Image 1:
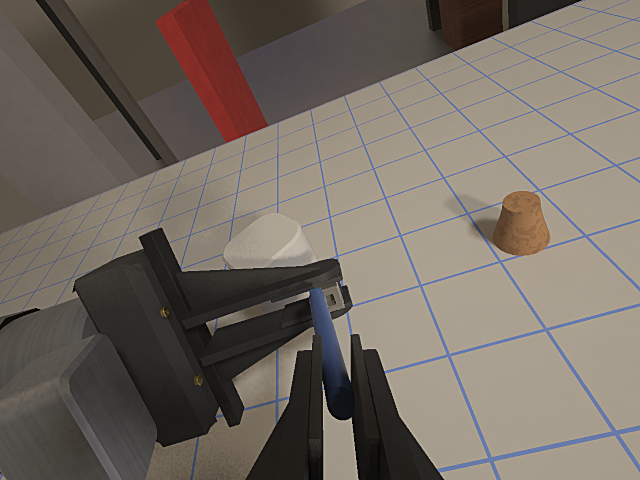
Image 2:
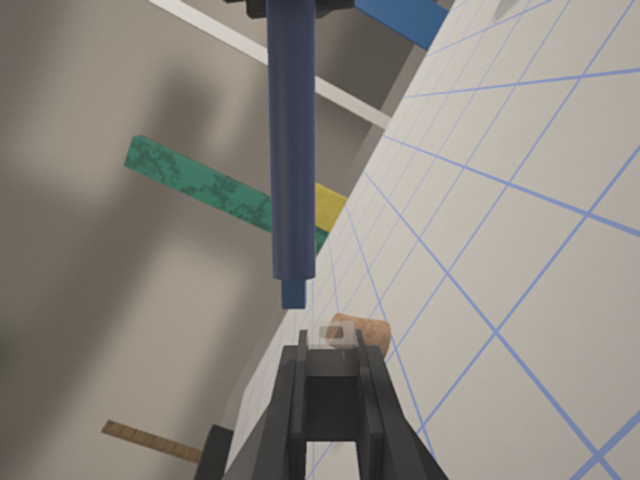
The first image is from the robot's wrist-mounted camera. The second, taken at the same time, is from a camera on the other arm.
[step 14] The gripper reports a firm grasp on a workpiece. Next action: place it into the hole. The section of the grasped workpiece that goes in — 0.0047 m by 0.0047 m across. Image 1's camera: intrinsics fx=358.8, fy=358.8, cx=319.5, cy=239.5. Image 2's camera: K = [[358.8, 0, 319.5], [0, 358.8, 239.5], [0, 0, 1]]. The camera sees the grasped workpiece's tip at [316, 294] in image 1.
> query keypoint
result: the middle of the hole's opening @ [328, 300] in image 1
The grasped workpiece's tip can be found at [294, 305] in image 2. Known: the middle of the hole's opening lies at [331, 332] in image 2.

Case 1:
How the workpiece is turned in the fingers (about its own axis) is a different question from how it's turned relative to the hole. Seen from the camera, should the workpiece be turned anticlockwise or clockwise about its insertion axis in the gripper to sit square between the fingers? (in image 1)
Clockwise

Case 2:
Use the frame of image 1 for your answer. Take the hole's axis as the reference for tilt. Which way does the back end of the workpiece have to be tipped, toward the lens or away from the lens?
Away from the lens

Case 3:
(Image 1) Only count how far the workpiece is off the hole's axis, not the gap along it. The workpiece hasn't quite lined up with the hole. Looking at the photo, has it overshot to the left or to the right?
It has overshot to the left.

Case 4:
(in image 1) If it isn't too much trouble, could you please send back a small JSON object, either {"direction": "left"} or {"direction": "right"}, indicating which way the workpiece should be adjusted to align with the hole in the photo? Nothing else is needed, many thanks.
{"direction": "right"}

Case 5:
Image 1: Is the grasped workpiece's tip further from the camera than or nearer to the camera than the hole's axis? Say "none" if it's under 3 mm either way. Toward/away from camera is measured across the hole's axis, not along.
nearer
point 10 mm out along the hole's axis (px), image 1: [329, 311]
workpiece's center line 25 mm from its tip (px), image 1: [322, 322]
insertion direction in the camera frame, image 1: [0.01, -0.24, 0.97]
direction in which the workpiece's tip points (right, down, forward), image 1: [-0.09, -0.21, 0.97]
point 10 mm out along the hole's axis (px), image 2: [331, 287]
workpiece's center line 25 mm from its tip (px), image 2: [292, 175]
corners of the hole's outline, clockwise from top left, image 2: [319, 326], [342, 326], [344, 338], [319, 338]
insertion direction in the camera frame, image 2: [0.00, 0.96, 0.27]
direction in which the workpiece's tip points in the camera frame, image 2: [0.00, 0.98, 0.17]
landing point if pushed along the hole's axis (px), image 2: [295, 339]
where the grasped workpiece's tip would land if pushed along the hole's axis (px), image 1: [316, 286]

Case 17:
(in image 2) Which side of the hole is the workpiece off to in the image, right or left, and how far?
Left, 7.4 mm
